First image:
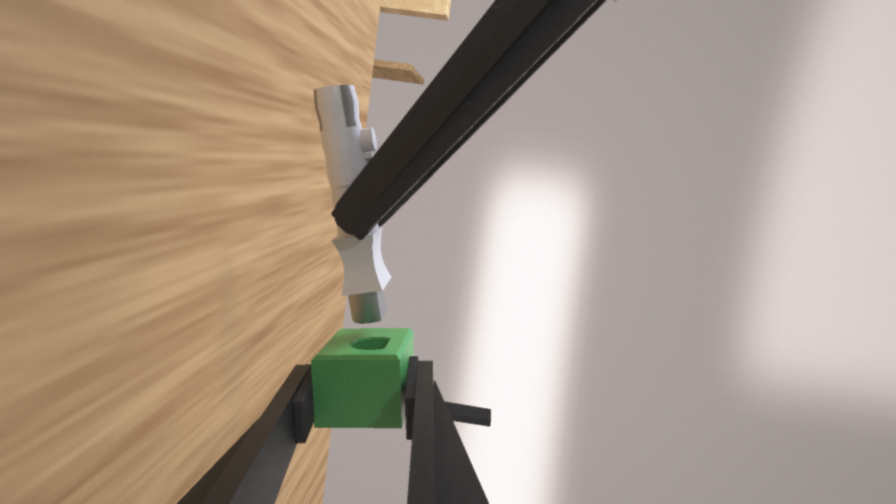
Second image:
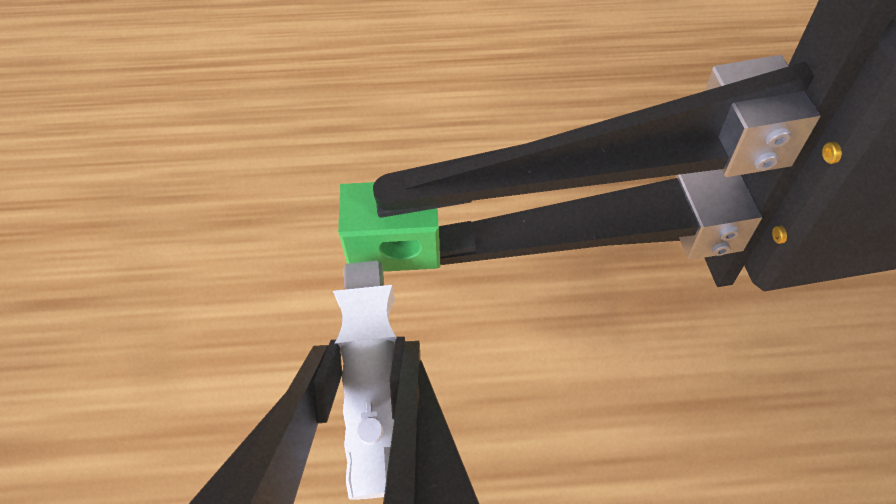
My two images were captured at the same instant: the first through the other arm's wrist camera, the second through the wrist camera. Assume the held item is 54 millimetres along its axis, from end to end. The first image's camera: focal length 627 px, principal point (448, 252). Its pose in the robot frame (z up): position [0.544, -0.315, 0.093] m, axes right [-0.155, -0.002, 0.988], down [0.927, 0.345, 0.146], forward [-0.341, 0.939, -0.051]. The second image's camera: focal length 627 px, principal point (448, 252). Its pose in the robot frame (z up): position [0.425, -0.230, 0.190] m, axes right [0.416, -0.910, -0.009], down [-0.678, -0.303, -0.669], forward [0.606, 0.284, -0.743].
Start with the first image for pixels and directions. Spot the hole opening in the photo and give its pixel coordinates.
(373, 343)

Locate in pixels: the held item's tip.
(372, 317)

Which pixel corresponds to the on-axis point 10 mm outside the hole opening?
(372, 300)

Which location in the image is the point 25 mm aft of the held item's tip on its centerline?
(355, 215)

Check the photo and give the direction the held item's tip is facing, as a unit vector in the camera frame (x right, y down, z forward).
[0.14, 0.97, 0.17]

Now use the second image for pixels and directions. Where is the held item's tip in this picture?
(363, 266)

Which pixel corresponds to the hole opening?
(400, 248)

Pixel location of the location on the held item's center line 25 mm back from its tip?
(368, 362)

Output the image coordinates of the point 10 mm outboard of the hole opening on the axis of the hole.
(401, 282)

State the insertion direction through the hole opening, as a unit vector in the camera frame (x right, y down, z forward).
[-0.06, -0.84, 0.54]

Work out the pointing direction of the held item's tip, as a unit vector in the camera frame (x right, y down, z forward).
[-0.11, -0.89, 0.44]

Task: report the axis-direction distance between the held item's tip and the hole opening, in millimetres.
4

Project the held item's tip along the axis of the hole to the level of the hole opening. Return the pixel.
(363, 254)

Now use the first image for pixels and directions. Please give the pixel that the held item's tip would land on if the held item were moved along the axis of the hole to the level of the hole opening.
(373, 332)

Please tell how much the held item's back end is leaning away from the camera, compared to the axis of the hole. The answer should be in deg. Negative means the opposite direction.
-2

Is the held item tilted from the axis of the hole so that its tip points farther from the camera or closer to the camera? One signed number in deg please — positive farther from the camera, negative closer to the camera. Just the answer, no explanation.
2

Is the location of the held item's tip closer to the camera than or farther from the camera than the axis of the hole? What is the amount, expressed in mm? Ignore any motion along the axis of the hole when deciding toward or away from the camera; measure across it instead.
10 mm farther

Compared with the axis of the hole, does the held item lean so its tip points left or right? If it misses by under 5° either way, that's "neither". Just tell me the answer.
Right

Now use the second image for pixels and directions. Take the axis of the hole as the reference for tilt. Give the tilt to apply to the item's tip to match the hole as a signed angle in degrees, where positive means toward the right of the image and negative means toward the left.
+4°

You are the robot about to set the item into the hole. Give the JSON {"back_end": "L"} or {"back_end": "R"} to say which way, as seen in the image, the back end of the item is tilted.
{"back_end": "R"}

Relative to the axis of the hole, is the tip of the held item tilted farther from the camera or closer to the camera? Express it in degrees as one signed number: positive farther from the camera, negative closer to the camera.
-7

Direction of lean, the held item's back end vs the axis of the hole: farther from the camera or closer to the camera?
Farther
